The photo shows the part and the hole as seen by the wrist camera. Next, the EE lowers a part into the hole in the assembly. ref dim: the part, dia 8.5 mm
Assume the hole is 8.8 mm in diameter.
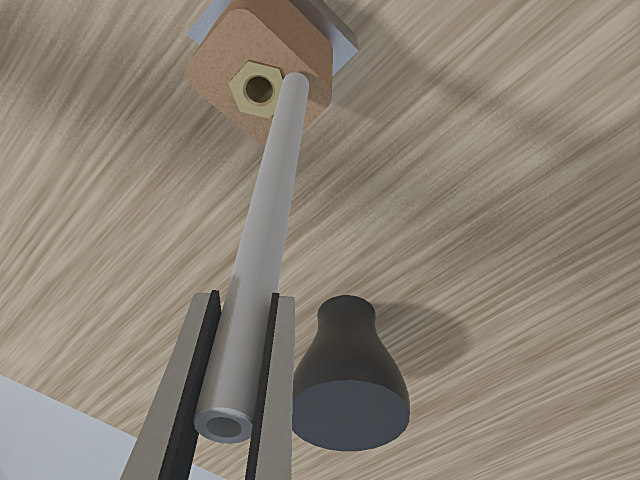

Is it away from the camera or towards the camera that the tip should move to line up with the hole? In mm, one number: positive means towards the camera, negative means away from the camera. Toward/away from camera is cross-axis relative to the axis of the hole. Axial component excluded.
-6
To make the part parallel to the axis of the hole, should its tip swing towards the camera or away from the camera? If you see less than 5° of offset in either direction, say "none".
none
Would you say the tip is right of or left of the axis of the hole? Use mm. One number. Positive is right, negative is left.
11
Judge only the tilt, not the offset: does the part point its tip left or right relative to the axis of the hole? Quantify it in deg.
1° right
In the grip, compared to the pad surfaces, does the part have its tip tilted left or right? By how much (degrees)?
1° right
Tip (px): (295, 85)
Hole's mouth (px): (258, 90)
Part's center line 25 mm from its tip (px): (288, 119)
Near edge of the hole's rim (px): (261, 78)
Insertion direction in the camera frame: [0.03, -0.61, 0.79]
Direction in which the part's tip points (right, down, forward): [0.04, -0.62, 0.79]
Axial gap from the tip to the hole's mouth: 2 mm
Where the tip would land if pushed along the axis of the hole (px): (296, 83)
